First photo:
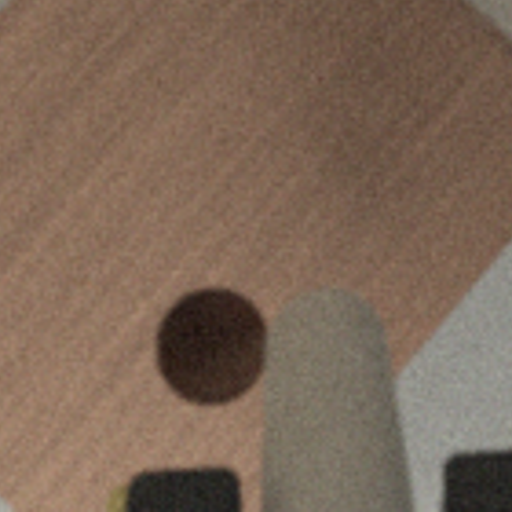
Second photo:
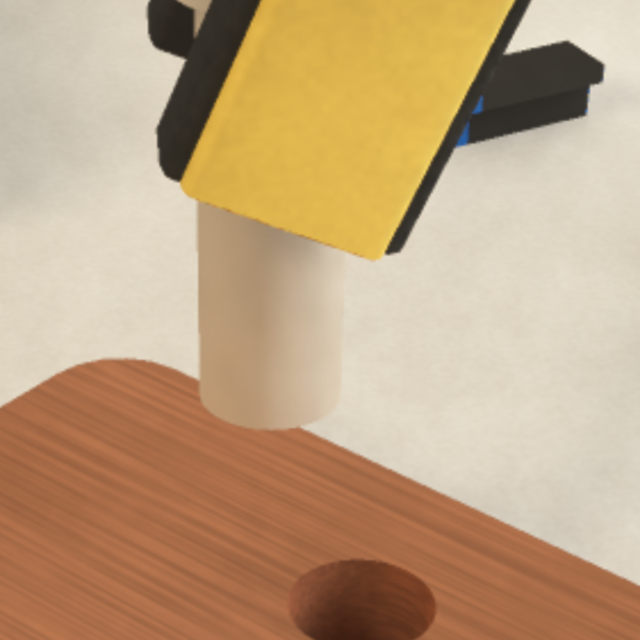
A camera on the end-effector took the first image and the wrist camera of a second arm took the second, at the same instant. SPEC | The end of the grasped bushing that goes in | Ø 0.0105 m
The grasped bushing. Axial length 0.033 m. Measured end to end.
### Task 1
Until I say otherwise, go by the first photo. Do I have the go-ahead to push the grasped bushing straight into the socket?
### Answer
No. Swing the grasped bushing's rear end 2° to the left, pivoting on its leading end. Shift the grasped bushing 10.3 mm to the left and 7.2 mm away from the viewer. Then push it straight in.
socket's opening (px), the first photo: (212, 346)
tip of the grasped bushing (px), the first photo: (326, 351)
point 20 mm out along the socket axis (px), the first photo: (184, 511)
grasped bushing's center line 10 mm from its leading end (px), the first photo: (332, 433)
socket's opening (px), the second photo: (361, 604)
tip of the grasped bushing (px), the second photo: (270, 392)
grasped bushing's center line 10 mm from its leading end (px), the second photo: (271, 271)
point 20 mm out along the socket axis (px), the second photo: (373, 373)
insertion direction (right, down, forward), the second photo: [0.00, 0.79, 0.61]
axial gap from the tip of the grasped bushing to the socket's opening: 11.6 mm
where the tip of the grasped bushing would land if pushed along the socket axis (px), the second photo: (268, 518)
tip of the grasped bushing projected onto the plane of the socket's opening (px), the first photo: (326, 275)
